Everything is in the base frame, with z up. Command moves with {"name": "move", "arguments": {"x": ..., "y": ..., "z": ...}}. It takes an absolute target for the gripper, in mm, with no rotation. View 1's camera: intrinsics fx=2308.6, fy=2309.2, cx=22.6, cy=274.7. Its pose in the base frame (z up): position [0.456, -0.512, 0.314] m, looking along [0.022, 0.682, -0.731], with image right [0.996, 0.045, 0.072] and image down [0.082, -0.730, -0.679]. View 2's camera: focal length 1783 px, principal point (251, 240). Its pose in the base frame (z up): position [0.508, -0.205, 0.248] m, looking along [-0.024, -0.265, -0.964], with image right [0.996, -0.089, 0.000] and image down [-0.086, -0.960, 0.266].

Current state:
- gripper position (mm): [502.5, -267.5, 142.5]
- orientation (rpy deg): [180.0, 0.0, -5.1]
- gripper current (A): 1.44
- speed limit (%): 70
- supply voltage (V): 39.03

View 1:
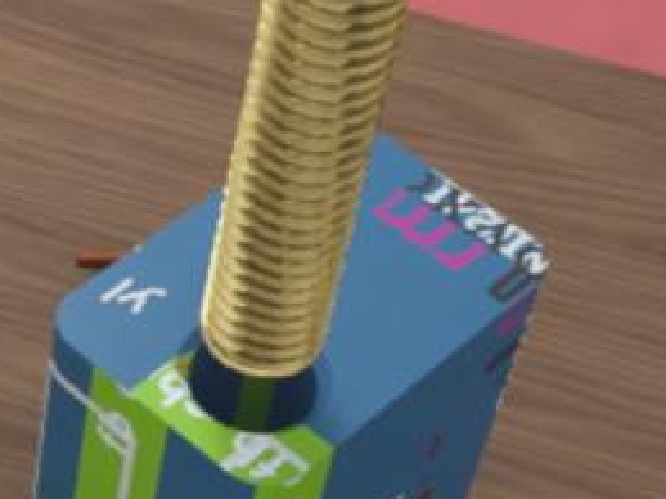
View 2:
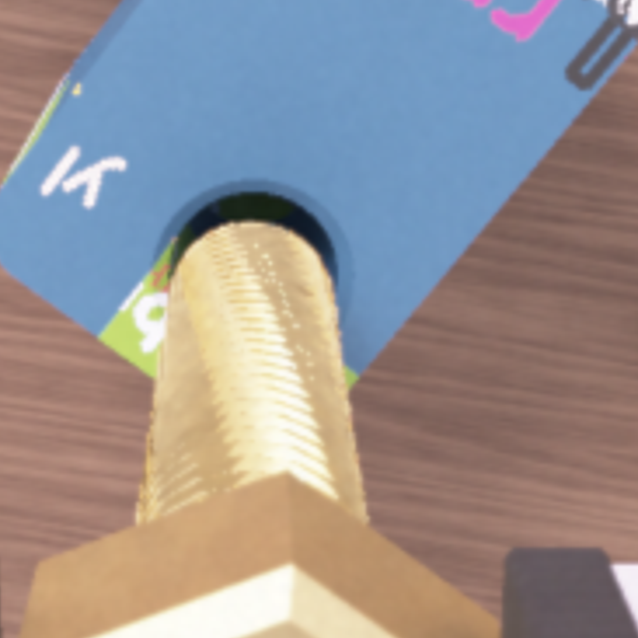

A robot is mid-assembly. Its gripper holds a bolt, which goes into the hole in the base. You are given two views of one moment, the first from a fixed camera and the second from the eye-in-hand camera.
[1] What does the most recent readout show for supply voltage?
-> 39.03 V
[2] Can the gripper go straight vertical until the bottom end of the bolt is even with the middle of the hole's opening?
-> {"name": "move", "arguments": {"x": 502.5, "y": -267.5, "z": 133.3}}
